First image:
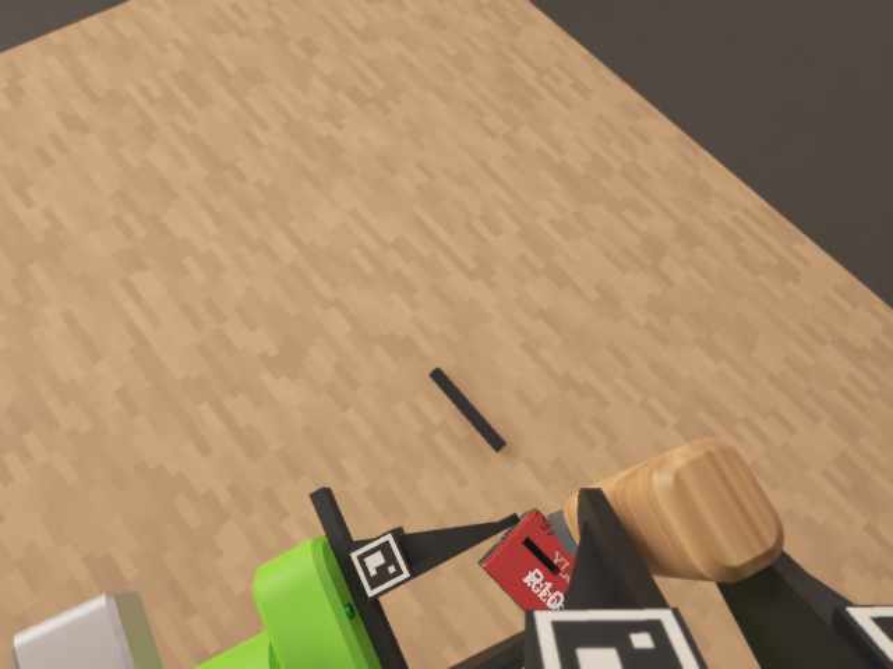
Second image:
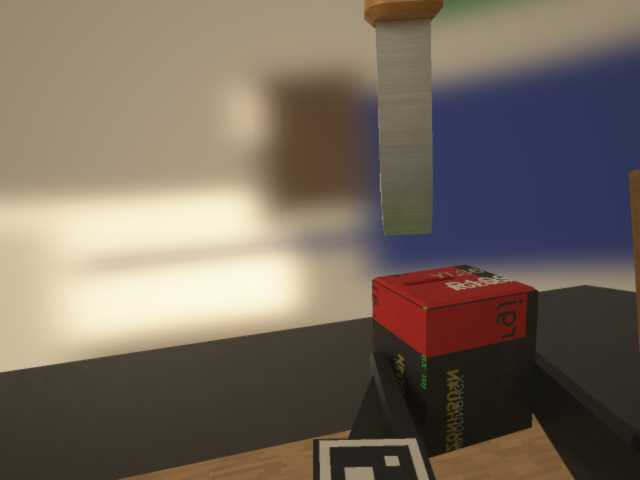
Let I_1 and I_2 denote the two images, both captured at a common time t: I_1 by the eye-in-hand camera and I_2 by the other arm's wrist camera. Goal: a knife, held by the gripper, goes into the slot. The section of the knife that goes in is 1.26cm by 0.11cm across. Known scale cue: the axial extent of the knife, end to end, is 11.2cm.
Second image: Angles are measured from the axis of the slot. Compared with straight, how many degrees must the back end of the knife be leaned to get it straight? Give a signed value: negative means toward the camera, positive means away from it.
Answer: -2°
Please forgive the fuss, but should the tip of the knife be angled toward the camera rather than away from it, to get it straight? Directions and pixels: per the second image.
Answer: No
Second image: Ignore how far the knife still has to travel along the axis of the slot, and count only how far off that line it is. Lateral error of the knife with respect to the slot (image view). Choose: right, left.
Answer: Left
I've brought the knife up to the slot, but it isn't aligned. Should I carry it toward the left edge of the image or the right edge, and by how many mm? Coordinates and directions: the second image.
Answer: The right edge, 5.6 mm
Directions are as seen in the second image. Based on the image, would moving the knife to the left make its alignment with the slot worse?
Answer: Yes
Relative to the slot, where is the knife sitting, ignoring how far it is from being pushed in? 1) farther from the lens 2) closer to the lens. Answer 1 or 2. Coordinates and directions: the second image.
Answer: 1
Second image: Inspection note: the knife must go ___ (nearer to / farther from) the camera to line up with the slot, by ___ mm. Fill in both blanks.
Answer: Nearer to, 4.6 mm
